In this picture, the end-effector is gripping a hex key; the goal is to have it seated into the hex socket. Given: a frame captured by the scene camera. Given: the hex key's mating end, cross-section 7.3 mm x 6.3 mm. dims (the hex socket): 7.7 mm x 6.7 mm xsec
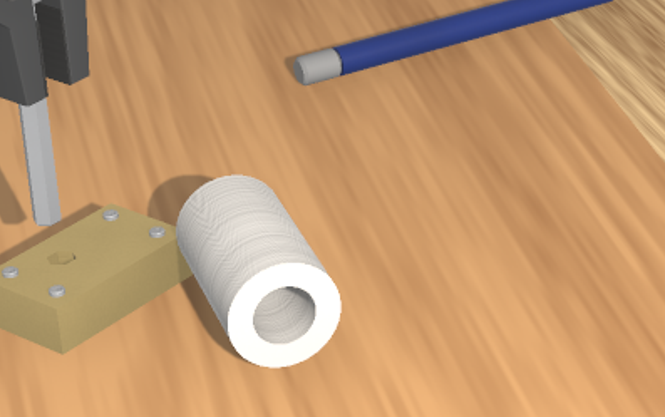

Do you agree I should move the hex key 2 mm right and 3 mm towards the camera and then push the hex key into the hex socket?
Yes. It's already straight, so go ahead.
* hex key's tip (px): (47,220)
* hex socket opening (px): (61,257)
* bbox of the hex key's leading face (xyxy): [35, 215, 59, 226]
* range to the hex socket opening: 58.8 cm
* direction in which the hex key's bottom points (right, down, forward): [0.04, 0.90, 0.43]
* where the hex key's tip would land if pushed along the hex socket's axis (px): (52,253)
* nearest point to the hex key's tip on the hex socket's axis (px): (56,224)
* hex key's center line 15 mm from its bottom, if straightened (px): (40,167)
